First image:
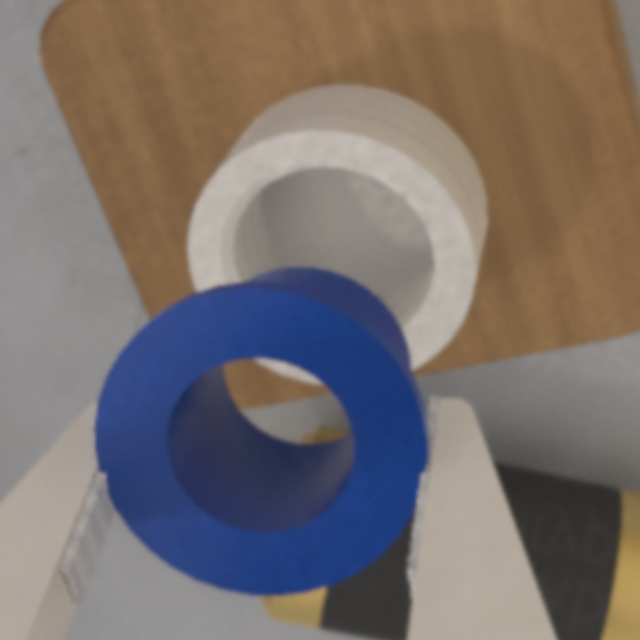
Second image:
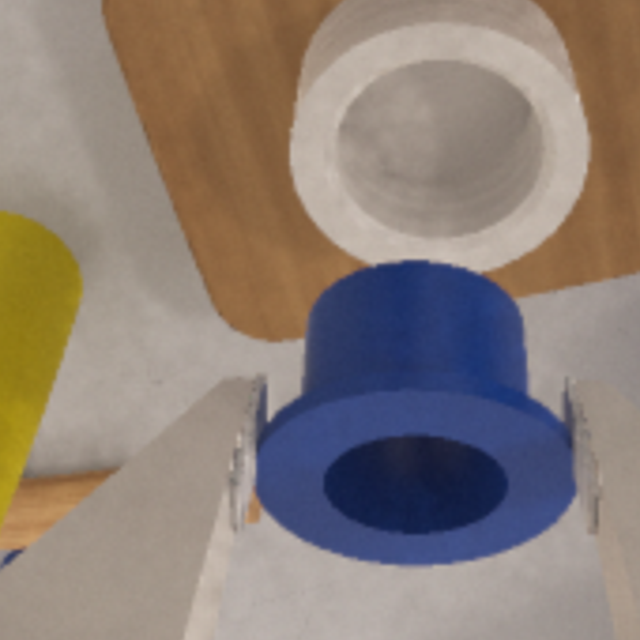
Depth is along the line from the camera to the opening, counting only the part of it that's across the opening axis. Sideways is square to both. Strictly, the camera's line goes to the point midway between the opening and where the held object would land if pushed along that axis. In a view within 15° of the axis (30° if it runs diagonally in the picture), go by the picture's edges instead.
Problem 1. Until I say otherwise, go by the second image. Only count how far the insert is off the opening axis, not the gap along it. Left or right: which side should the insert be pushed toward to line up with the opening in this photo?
right

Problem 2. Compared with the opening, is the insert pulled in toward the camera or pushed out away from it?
Pushed out

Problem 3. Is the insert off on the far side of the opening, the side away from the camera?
Yes

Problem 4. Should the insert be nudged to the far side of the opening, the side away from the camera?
No

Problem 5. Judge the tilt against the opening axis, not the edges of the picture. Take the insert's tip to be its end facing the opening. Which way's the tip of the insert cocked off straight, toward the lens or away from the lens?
Toward

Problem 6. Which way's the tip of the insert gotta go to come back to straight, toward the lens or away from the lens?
Away
